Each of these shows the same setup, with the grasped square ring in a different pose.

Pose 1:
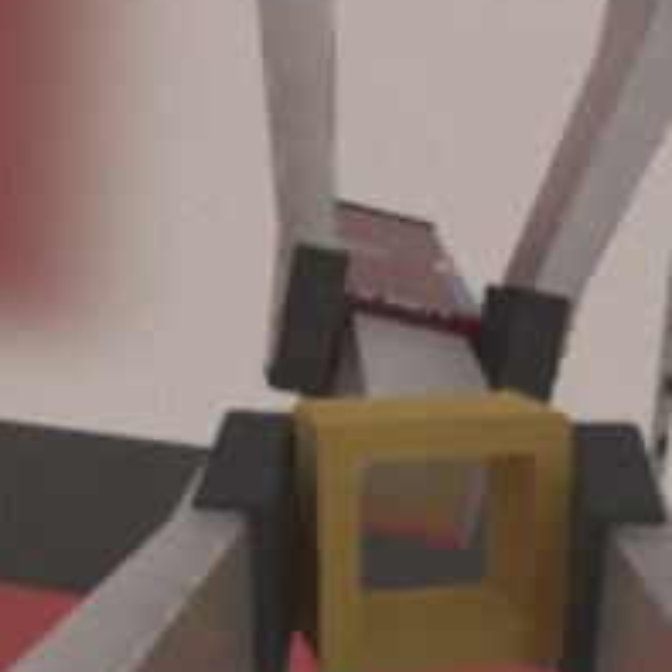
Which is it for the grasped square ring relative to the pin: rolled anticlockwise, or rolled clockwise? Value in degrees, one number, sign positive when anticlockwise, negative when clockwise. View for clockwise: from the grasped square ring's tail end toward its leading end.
14

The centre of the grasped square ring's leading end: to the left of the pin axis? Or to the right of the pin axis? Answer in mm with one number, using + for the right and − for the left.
-2

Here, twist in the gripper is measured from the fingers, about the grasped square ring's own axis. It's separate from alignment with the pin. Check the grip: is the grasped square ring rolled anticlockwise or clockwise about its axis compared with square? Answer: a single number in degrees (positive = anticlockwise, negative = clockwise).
2

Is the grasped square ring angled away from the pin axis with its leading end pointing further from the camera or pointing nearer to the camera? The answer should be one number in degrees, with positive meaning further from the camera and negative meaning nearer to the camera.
7
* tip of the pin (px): (419, 476)

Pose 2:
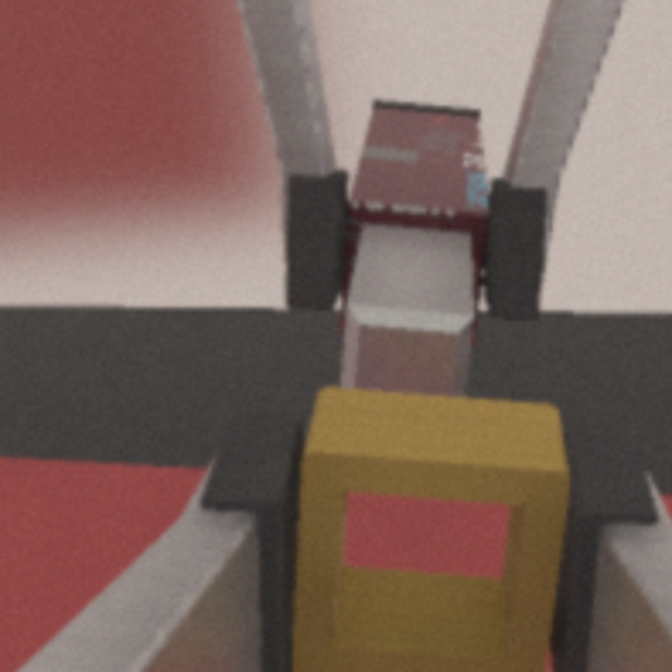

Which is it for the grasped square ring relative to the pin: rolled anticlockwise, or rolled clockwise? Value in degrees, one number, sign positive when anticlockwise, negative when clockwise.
1

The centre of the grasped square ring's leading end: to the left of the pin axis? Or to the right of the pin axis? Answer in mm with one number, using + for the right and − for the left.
4

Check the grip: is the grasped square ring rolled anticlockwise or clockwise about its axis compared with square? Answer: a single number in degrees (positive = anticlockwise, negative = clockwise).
-3

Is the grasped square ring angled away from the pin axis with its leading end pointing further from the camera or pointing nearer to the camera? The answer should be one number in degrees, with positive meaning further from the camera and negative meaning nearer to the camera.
0
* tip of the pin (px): (404, 374)

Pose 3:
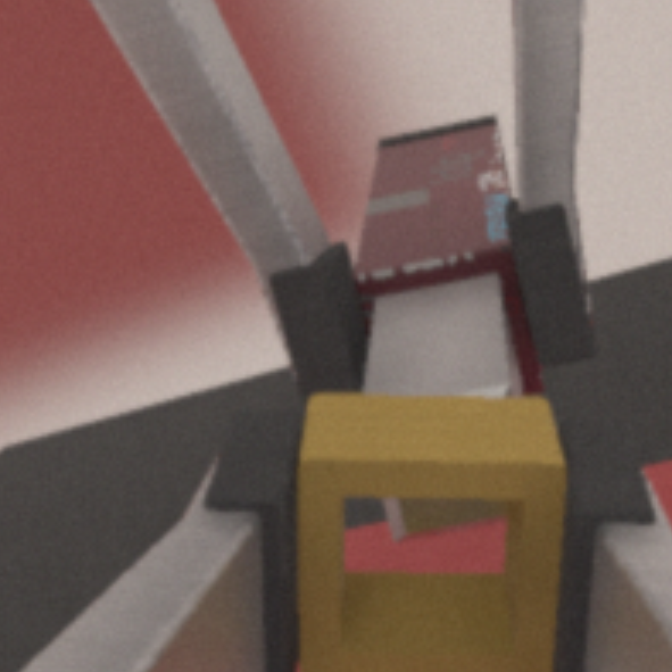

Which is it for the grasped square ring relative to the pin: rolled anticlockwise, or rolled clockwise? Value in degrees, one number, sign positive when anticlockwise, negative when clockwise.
-14

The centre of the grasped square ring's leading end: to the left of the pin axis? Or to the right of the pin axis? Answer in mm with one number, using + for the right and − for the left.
-3

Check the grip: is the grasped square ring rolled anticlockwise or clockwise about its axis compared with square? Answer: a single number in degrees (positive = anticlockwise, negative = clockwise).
0

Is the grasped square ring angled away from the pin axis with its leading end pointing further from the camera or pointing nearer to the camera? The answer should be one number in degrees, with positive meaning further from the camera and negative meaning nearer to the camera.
1
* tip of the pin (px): (450, 473)
